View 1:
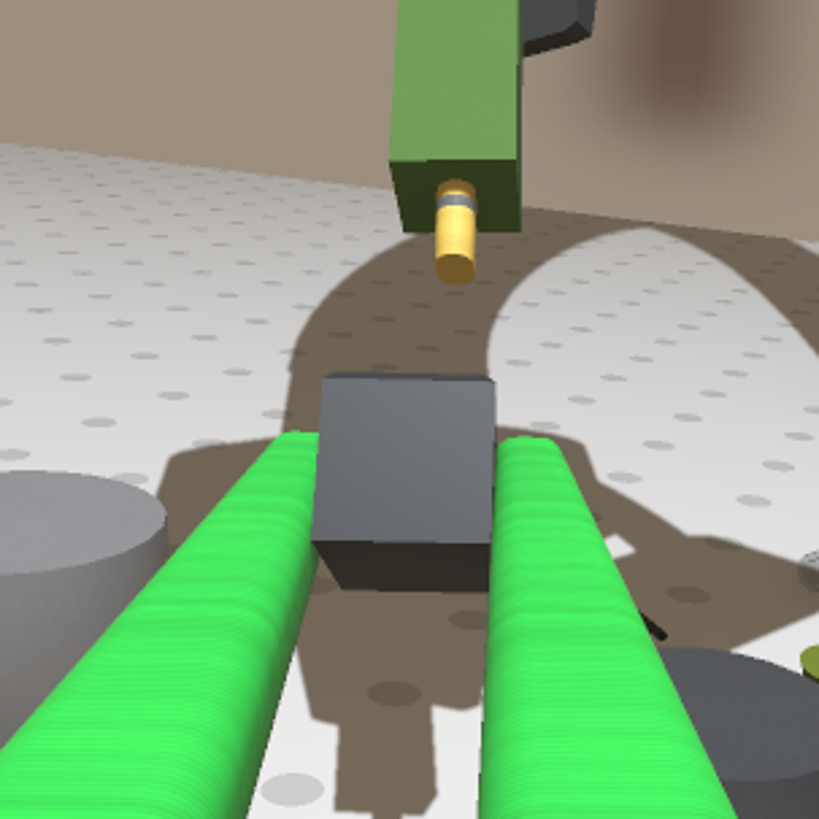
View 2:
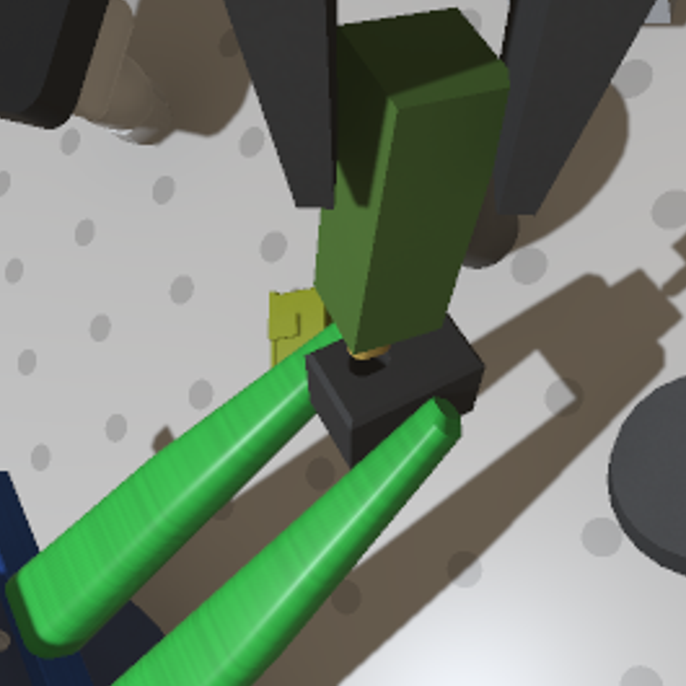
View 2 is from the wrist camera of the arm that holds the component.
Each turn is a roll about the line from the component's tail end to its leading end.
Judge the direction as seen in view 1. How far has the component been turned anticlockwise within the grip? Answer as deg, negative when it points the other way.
-27
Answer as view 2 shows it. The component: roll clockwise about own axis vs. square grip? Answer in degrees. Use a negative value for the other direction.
-27
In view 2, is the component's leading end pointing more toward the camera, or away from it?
away
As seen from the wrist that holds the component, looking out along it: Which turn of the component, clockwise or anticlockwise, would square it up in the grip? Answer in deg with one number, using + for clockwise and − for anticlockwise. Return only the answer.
27
